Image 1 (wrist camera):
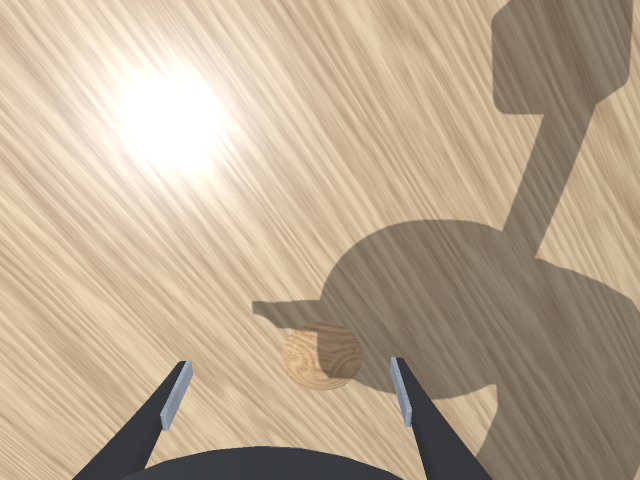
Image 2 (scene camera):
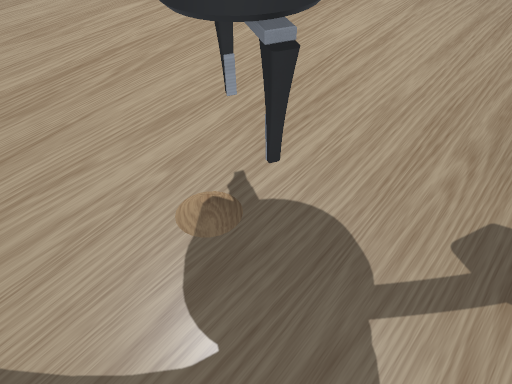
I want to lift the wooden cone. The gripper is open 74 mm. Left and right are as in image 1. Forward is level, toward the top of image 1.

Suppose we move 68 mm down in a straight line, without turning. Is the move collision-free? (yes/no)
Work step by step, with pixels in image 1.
Path of the gripper's tip: (291, 365) to (298, 286)
Height above the table: 51 mm to -17 mm
After 51 mm, a finger hits the table at (374, 305).
Answer: no
